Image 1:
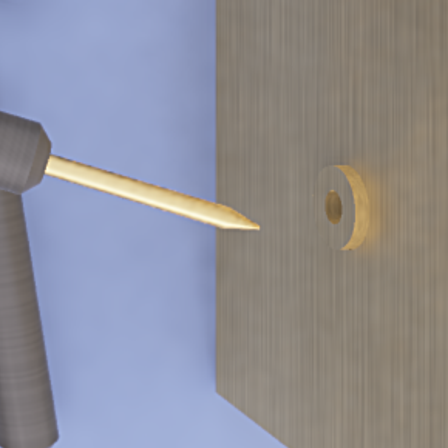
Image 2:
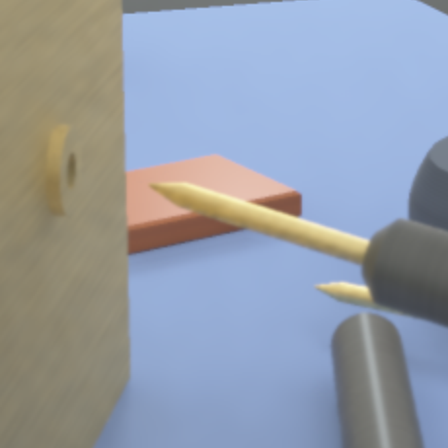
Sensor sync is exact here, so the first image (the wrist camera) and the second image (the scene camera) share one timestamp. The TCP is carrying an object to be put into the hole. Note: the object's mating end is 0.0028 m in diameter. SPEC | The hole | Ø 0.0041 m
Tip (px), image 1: [259, 227]
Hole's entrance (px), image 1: [333, 207]
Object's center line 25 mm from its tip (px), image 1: [61, 168]
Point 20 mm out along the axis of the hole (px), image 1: [172, 208]
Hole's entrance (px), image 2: [71, 170]
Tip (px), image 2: [149, 184]
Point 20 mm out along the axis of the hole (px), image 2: [248, 178]
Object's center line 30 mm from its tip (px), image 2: [397, 263]
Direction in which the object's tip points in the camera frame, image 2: [-0.87, -0.23, 0.44]
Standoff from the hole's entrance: 8.3 mm
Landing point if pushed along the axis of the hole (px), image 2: [77, 181]
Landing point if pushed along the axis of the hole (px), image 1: [324, 227]
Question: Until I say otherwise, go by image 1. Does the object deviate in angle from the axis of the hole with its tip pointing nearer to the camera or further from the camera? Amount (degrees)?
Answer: Nearer, 6.7 deg
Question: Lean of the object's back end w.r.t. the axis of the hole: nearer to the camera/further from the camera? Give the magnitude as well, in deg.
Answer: Further, 6.7 deg
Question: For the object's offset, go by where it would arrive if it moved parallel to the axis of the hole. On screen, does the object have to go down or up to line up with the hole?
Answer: Up
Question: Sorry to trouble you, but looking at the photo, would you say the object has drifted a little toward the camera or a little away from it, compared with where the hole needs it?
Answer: away
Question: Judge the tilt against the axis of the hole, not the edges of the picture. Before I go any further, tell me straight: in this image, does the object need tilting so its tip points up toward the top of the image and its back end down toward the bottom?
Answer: Yes
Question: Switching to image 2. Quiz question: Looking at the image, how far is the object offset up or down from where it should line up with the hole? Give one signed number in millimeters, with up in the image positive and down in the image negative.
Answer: -1.2 mm
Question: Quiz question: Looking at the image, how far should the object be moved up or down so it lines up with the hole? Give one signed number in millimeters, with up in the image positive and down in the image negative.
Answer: +1.2 mm
